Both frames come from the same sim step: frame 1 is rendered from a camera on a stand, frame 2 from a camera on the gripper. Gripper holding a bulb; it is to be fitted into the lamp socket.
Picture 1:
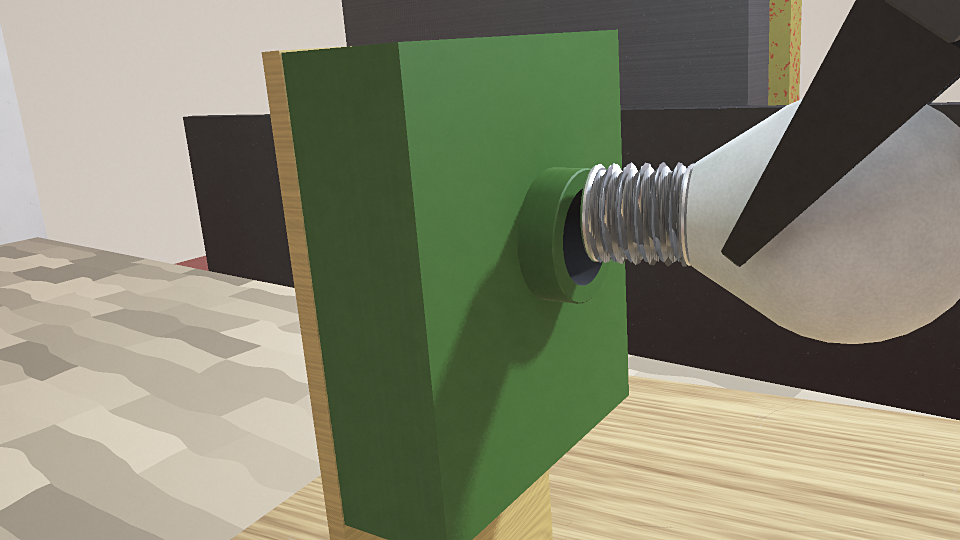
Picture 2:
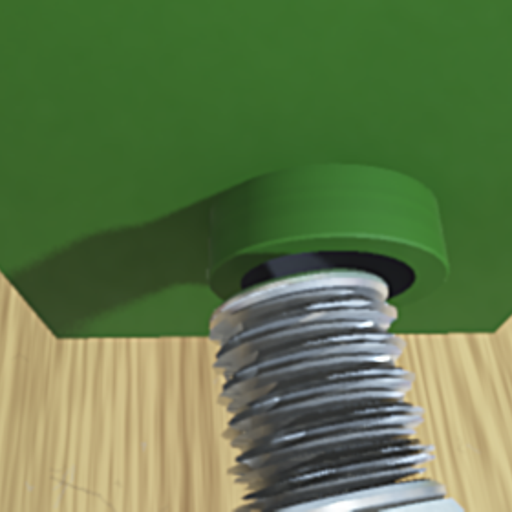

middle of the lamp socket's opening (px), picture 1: [586, 236]
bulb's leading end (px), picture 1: [594, 213]
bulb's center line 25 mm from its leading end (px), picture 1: [692, 214]
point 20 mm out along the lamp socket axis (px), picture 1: [656, 241]
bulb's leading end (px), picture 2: [297, 302]
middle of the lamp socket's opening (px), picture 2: [327, 283]
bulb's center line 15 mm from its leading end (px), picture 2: [322, 420]
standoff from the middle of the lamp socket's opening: 5 mm
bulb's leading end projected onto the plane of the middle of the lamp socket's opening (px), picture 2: [295, 265]
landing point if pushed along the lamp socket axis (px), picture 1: [576, 212]
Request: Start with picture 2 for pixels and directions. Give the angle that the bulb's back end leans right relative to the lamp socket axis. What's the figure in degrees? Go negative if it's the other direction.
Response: 9.2
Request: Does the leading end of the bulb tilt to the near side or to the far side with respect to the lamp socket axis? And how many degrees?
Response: near side, 0.9 degrees
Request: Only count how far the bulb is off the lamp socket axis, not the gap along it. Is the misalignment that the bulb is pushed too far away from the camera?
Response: No
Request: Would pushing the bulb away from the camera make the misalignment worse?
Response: No
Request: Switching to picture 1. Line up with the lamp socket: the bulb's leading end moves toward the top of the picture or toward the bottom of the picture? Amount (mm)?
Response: down, 6 mm
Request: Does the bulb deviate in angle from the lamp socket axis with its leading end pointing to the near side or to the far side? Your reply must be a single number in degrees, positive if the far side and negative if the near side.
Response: -9.0
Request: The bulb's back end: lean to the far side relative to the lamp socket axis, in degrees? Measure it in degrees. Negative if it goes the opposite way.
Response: 9.0
